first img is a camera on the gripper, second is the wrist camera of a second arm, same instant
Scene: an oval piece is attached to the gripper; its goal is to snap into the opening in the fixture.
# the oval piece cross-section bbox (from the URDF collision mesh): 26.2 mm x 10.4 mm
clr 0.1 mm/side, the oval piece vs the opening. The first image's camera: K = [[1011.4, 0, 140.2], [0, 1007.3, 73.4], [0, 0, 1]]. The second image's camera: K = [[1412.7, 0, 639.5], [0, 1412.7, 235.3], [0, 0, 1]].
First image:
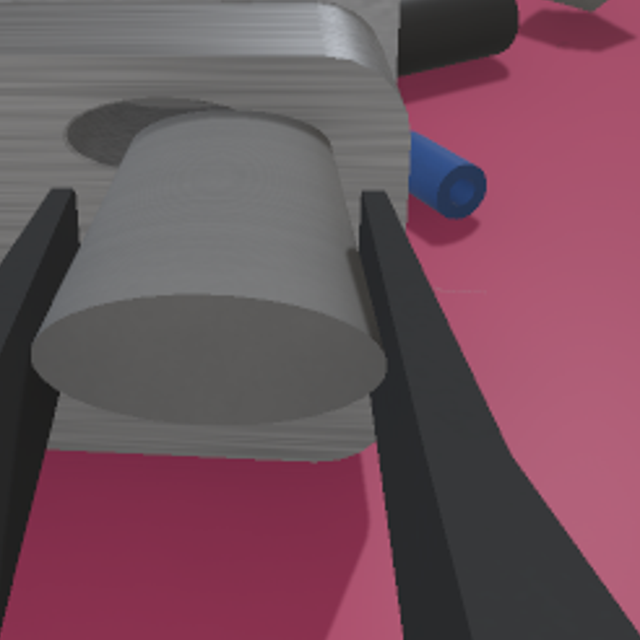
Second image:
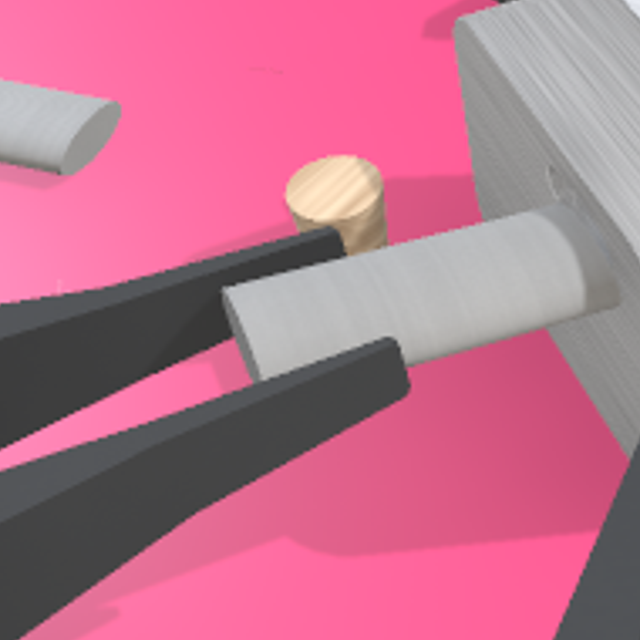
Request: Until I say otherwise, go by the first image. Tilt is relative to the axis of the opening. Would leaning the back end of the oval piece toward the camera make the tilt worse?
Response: Yes
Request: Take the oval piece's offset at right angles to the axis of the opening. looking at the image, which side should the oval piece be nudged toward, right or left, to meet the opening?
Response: left
